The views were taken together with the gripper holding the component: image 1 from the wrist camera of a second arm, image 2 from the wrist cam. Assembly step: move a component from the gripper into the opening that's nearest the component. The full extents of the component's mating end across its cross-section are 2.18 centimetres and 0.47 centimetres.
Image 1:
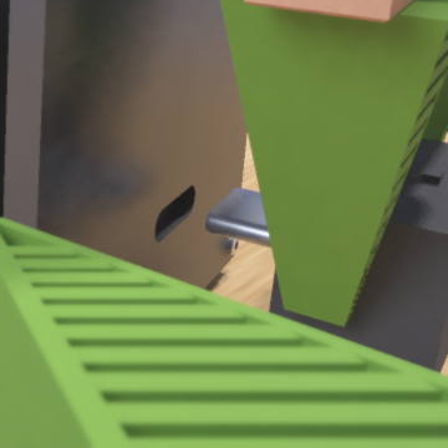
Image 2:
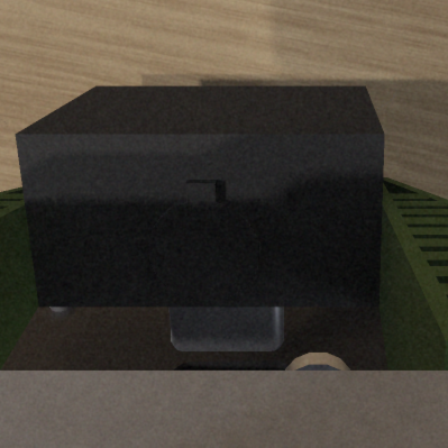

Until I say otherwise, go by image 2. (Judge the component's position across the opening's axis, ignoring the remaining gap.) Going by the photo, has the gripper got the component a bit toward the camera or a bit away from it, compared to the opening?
A bit toward the camera, 3.6 mm.
